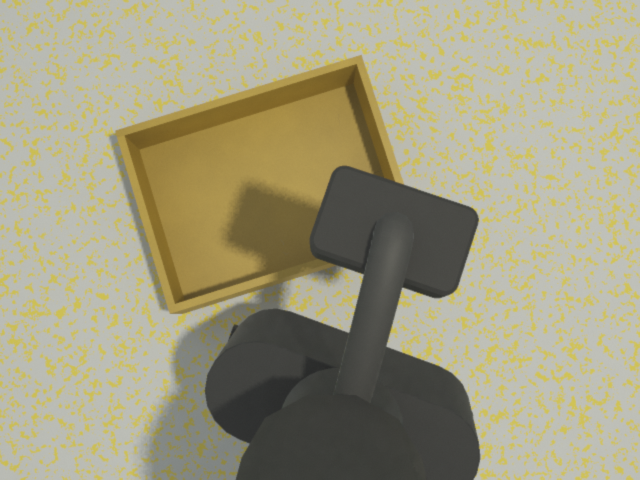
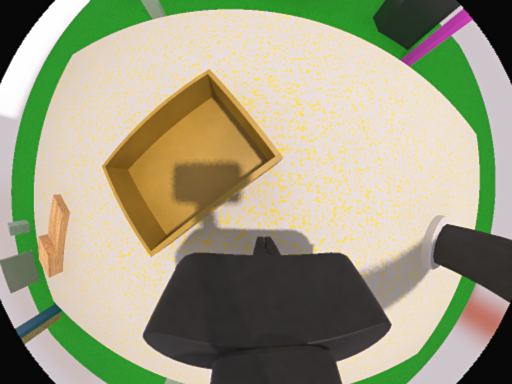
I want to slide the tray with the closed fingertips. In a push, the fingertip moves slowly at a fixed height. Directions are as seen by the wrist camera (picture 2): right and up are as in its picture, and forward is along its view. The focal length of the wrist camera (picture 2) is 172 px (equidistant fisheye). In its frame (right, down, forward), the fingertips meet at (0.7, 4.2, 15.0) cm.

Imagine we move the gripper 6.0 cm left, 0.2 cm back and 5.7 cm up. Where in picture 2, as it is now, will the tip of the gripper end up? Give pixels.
(196, 175)

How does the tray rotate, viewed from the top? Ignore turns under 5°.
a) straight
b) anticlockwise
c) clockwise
a
